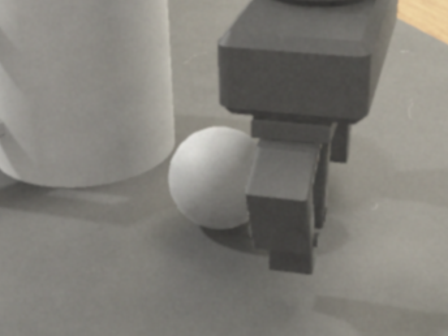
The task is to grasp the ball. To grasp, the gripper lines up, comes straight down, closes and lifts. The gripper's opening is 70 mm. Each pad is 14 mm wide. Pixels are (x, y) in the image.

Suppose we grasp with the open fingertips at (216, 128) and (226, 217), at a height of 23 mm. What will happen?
It's held firmly, and lifts cleanly.
